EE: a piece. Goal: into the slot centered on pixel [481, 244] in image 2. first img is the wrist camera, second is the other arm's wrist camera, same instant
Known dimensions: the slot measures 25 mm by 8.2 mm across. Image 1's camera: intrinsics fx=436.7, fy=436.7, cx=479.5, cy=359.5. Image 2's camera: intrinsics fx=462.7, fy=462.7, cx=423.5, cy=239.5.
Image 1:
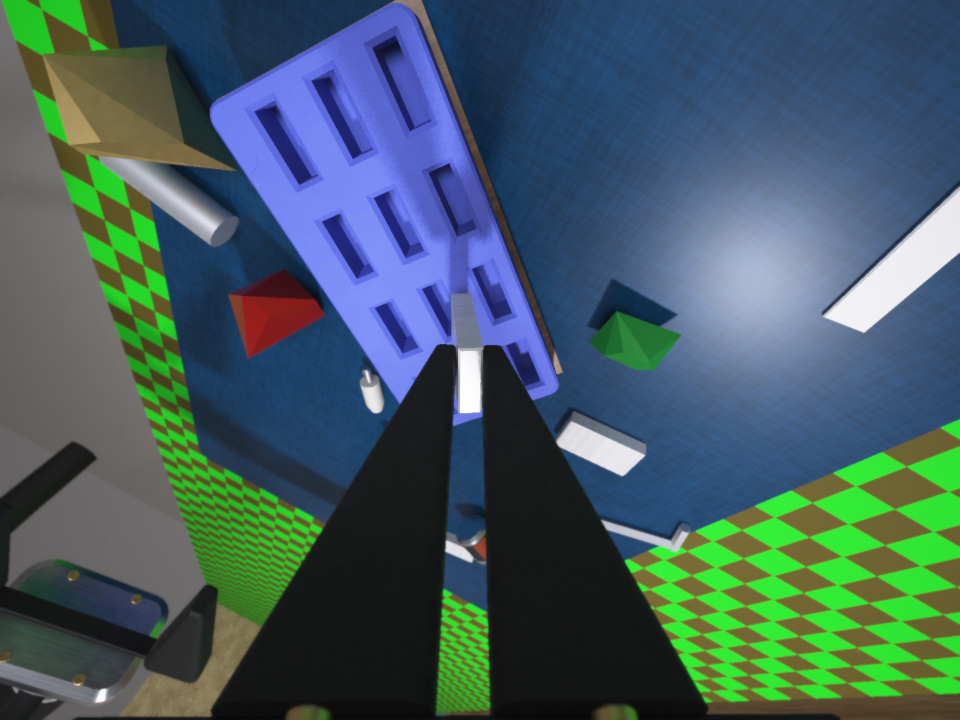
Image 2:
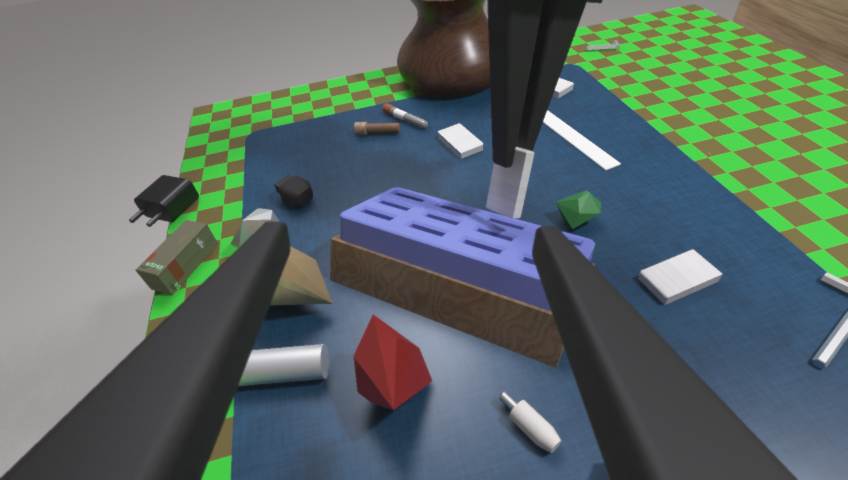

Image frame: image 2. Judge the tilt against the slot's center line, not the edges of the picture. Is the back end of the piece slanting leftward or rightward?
It slants rightward.

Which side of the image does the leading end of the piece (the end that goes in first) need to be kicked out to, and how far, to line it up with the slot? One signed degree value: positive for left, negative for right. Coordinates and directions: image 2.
-2°

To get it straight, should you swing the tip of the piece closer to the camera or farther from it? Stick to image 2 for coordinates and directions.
farther

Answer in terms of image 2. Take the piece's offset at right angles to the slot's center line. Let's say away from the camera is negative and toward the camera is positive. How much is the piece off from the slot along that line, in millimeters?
-28 mm

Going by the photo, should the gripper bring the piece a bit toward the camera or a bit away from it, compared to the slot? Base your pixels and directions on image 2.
A bit toward the camera, 28 mm.

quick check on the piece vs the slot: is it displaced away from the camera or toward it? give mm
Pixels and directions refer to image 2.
away from the camera, 28 mm

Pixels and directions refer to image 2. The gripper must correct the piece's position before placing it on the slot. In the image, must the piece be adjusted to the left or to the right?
To the left
